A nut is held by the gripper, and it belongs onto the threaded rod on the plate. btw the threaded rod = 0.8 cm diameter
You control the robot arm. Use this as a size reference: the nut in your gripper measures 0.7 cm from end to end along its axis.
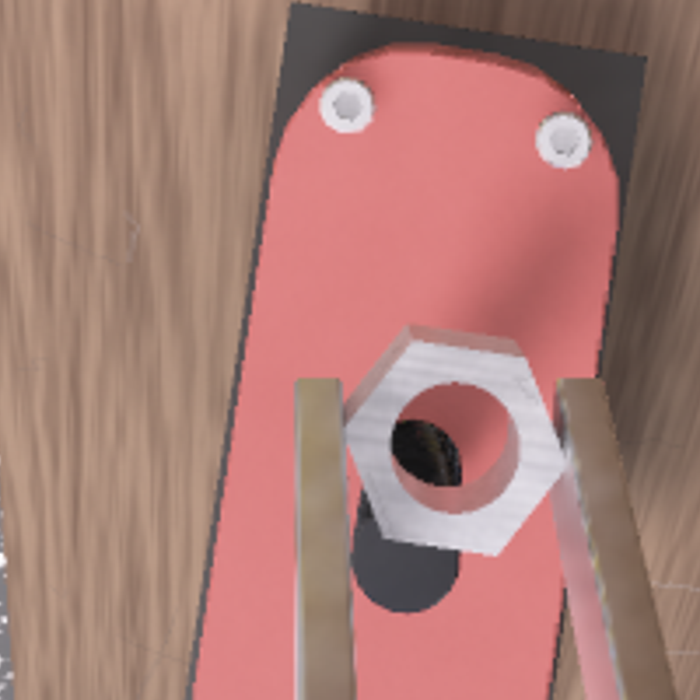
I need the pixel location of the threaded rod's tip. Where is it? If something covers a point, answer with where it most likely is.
[405, 559]
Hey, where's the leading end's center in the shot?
[446, 424]
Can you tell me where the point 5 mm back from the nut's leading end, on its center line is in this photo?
[452, 441]
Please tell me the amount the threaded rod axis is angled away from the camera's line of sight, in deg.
16.7 deg
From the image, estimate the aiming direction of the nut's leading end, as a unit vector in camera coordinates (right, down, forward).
[0.00, 0.05, 1.00]
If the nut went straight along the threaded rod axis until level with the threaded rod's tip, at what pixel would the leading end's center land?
[446, 407]
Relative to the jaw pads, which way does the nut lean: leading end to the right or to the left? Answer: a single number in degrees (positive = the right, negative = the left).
0.0
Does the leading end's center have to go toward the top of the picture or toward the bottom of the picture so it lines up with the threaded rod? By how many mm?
down, 11 mm
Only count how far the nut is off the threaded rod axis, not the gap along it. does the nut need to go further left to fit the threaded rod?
yes
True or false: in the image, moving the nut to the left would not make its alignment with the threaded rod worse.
True
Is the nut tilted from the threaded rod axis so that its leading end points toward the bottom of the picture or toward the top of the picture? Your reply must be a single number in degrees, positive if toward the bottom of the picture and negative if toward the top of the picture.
0.5
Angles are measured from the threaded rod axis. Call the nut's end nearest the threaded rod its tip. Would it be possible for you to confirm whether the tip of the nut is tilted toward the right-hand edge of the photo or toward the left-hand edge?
It is tilted toward the left-hand edge.
